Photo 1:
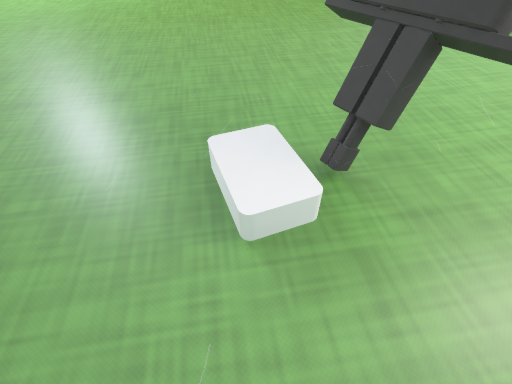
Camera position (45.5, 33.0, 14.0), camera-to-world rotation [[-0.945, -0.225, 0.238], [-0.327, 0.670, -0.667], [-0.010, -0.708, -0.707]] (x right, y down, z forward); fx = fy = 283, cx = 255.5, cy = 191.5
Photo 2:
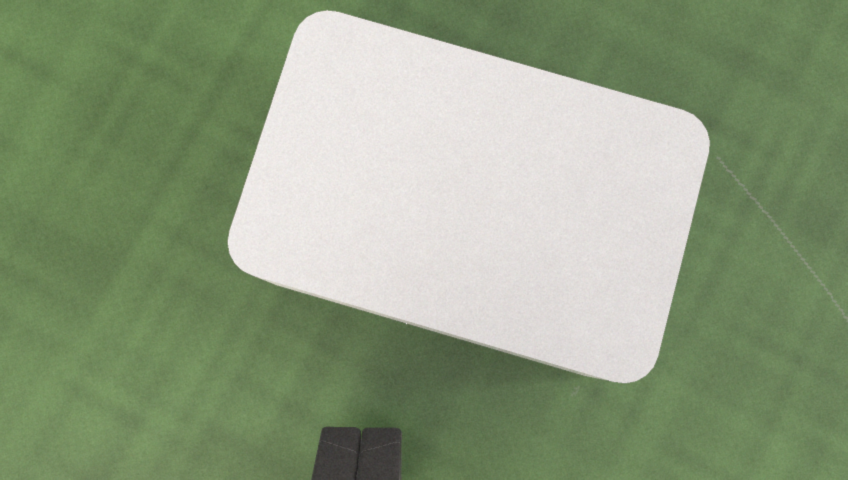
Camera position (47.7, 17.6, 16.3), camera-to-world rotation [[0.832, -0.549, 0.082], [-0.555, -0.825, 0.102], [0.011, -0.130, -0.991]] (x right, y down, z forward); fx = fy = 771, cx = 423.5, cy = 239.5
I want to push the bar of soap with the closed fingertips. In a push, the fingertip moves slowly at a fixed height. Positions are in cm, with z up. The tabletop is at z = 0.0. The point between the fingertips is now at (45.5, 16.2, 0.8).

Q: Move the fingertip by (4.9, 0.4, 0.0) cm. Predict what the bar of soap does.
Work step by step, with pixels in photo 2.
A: The push goes from (362, 465) to (553, 308).
In photo 2, it goes mostly right.
The center of mass is at (467, 202). Projected to the push's height, it's at (466, 206).
The push's line passes below the center of mass.
Pushing right, below the center of mass, turns it counterclockwise.
Answer: It slides, and turns counterclockwise by about 25° (seen from above).

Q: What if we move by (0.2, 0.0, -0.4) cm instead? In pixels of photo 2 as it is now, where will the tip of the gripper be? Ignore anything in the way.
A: (370, 457)
